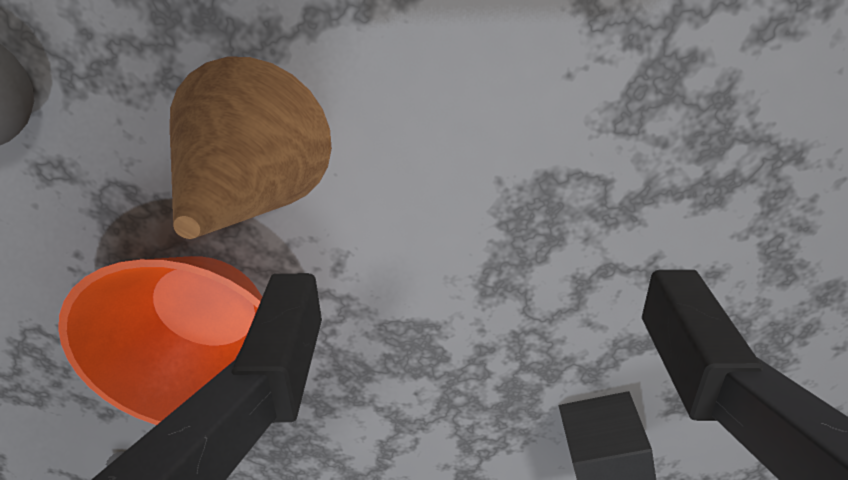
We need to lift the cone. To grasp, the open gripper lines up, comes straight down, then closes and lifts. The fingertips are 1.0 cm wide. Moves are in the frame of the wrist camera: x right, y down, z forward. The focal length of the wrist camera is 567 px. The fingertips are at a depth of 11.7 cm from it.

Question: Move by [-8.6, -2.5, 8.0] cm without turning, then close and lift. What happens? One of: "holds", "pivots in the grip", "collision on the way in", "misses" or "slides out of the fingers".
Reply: holds

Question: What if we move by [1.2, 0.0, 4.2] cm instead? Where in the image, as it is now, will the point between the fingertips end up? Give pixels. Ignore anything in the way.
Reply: [508, 281]

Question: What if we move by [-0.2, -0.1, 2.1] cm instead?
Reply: [466, 284]

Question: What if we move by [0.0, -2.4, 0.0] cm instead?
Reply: [483, 178]

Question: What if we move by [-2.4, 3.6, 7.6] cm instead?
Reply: [388, 381]

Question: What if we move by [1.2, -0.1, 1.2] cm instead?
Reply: [527, 286]

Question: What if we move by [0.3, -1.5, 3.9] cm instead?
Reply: [477, 228]

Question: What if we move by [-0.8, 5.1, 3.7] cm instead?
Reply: [437, 470]
